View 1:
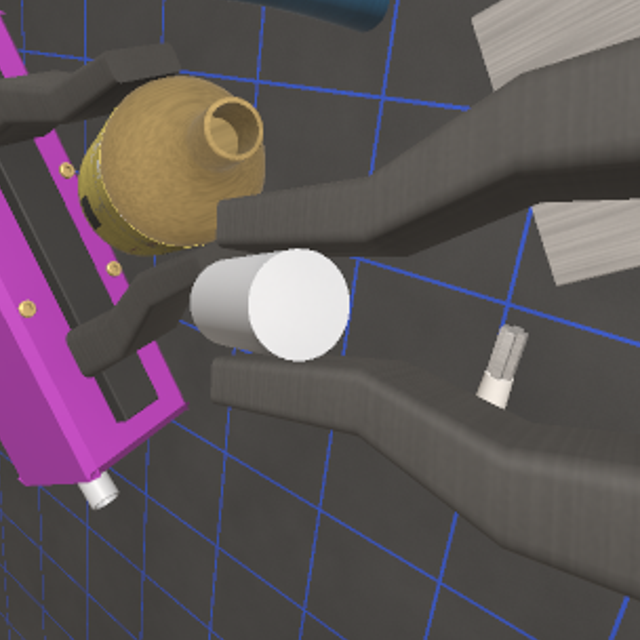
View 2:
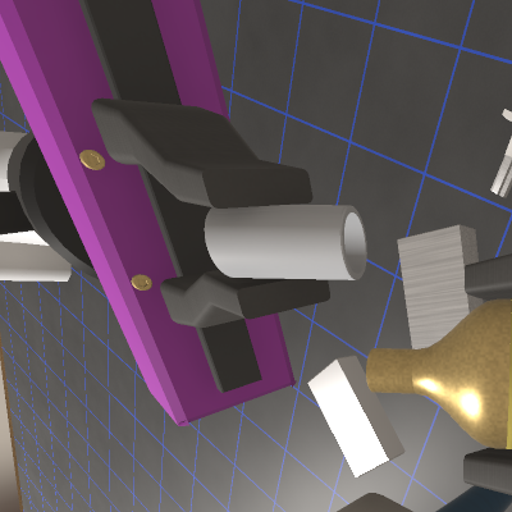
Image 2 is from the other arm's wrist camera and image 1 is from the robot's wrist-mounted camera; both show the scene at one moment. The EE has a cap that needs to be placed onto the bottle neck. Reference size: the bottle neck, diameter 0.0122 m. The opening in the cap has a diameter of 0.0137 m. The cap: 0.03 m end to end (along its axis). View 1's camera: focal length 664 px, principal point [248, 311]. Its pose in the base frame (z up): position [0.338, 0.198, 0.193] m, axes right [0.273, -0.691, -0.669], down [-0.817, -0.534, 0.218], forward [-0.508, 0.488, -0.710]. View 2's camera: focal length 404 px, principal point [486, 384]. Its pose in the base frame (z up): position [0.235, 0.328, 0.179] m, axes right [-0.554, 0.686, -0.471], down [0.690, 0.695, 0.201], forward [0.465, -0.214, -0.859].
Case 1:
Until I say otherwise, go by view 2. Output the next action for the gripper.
Move the cap 31 mm toward the bottom of the picture and 10 mm further from the camera. Then guide it straight on.
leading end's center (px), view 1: [231, 302]
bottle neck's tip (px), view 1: [234, 128]
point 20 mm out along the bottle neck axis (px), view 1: [276, 99]
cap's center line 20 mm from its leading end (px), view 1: [272, 304]
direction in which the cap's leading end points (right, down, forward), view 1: [-0.36, -0.02, 0.93]
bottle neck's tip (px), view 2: [373, 370]
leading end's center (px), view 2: [355, 243]
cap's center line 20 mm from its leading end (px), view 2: [272, 242]
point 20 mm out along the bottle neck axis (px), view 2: [301, 368]
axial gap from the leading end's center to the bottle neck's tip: 0 mm
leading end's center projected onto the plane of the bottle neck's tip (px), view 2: [356, 243]
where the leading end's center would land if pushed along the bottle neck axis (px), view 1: [231, 302]

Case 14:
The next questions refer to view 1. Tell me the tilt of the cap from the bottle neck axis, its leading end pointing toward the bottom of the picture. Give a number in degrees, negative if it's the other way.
0.0

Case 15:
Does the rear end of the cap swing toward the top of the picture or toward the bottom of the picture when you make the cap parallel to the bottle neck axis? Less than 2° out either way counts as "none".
none

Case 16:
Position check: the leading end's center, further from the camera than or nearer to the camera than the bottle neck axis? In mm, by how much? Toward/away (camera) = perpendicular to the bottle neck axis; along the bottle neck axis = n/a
nearer, 12 mm
